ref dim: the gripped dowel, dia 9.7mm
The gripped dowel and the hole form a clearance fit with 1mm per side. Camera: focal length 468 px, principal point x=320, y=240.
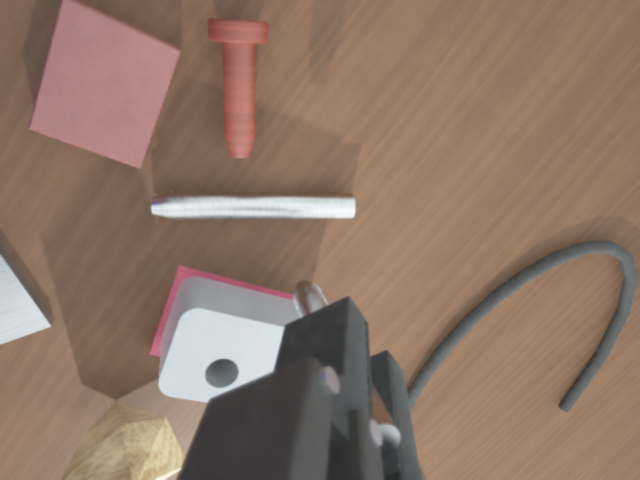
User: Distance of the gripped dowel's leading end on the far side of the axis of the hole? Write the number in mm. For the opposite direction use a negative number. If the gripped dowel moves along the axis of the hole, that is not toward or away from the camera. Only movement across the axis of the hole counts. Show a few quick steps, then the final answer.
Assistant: Tip at x=303, y=287, hole at x=222, y=373
Gap along the axis ≈ 1.4 mm
Pushed straight in, it lands at x=302, y=286
Its miss has a component of 52.6 px towards the camera
Scale that way ≈ 2.52 px/mm
Offset = 52.6 / 2.52 = 20.9 mm
=> -20.9

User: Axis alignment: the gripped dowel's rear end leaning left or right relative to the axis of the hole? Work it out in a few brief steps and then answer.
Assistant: Tip at x=303, y=287
10 mm back along its center line: x=310, y=301
If it were straight, that would be at x=310, y=299
The difference has a component of 1.5 px left
At about 3.06 px/mm, that's 1.5 / 3.06 = 0.5 mm
Its rear end leans asin(0.5 / 10) = 3° that way, so its tip points right
=> left

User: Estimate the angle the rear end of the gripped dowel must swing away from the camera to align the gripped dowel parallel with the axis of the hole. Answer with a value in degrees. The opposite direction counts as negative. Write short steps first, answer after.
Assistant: If it were straight, the gripped dowel would be seen about 27° from end-on
It's seen about 30° from end-on
Its rear end leans 30 - 27 = 3° away from the camera, so its tip points towards the camera
=> -3

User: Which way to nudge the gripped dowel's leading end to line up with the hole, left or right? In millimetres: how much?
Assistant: 36.1 mm left
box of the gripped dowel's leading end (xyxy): [295, 280, 311, 295]
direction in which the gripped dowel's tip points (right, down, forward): [-0.25, -0.36, 0.90]
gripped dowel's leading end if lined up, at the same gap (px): x=222, y=375
